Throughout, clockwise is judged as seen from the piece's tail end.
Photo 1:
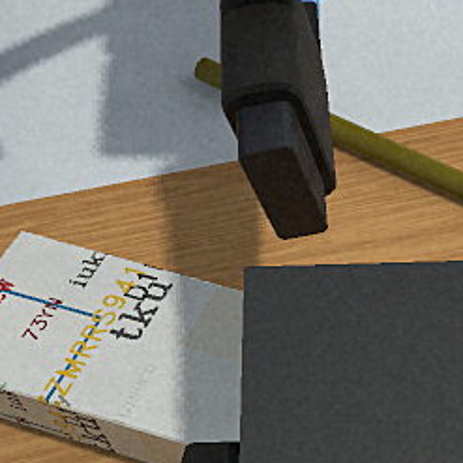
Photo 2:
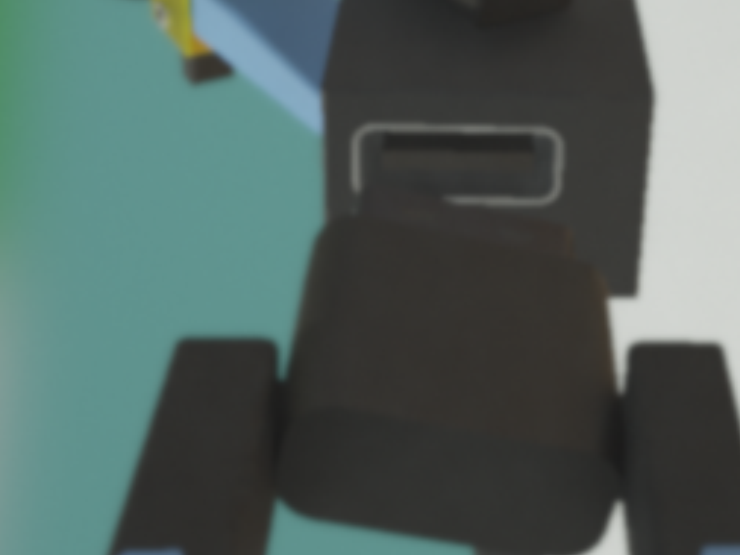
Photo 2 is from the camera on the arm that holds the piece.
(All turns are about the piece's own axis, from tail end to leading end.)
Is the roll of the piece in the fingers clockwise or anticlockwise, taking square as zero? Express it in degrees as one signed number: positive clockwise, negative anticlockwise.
12.7
